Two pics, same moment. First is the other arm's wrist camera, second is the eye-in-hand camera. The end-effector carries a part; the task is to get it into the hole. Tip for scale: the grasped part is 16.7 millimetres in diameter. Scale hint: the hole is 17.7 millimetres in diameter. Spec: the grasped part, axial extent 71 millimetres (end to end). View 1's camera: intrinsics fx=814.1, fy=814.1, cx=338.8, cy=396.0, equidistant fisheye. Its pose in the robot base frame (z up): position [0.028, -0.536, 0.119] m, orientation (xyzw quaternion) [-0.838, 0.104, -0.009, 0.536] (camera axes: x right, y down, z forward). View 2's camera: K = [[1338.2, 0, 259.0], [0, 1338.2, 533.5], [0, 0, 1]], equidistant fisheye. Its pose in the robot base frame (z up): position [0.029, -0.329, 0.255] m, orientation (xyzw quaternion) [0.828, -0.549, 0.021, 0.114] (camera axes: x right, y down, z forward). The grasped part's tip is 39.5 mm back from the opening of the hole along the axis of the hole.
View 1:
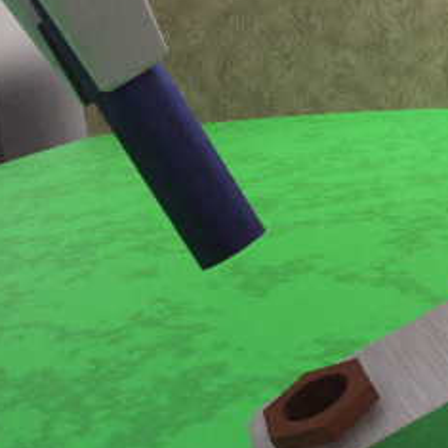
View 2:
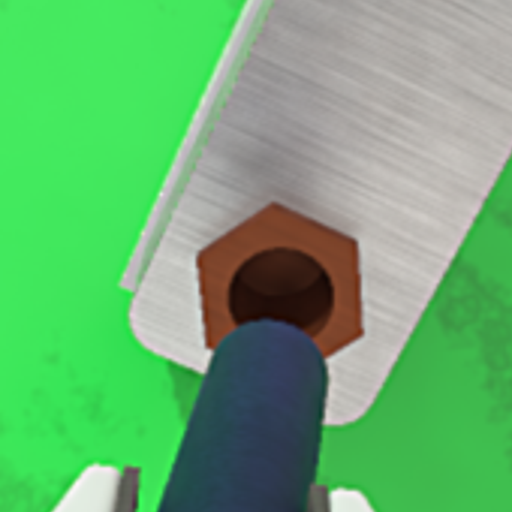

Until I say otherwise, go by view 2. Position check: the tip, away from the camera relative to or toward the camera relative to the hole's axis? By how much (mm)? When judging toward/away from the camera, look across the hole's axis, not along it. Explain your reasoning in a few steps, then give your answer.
View 2: tip at (268, 378), hole at (281, 298)
View 1: tip at (233, 249), hole at (314, 397)
Let g be the gap along the axis, d the offset away from view 2's camera, and s the offset to the right in view 2
s ≈ -2.3 mm
In view 2 it looks 10.8 mm out along the axis: 0.34 g + 0.94 d + 0.01 s = 10.8
In view 1 it looks 37.0 mm out along the axis: 0.9 g - 0.17 d - 0.39 s = 37.0
Solving: g = 39.6 mm, d = -2.8 mm
So: 2.8 mm toward
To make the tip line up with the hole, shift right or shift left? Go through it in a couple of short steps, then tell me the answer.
Tip at (268, 378), hole at (281, 298)
Gap along the axis ≈ 39.5 mm
Pushed straight in, it lands at (266, 283)
Its miss has a component of 13.9 px left
Scale that way ≈ 6.14 px/mm
Offset = 13.9 / 6.14 = 2.3 mm
So: right
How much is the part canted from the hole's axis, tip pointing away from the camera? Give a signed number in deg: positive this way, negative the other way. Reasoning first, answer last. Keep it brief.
Tip at (268, 378)
30 mm back along its center line: (243, 477)
If it were straight, that would be at (269, 480)
The difference has a component of 2.9 px toward the camera
At about 7.68 px/mm, that's 2.9 / 7.68 = 0.4 mm
Its tail end leans asin(0.4 / 30) = 1° that way, so its tip points away from the camera
So: 1
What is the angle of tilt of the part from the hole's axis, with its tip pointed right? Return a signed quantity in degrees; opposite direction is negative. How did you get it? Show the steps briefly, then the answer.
Tip at (268, 378)
30 mm back along its center line: (243, 477)
If it were straight, that would be at (269, 480)
The difference has a component of 25.3 px left
At about 8.65 px/mm, that's 25.3 / 8.65 = 2.9 mm
Its tail end leans asin(2.9 / 30) = 6° that way, so its tip points right
So: 6
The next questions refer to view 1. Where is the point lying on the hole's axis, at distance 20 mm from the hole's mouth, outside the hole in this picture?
(272, 328)
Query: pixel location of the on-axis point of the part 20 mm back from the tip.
(184, 172)
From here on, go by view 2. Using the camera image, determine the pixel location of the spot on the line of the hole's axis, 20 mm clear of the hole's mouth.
(282, 343)
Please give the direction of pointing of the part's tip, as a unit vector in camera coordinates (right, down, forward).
[0.10, -0.49, 0.87]
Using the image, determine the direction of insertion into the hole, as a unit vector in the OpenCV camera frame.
[0.00, -0.50, 0.87]
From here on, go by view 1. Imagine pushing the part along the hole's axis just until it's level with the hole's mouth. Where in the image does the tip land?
(317, 389)
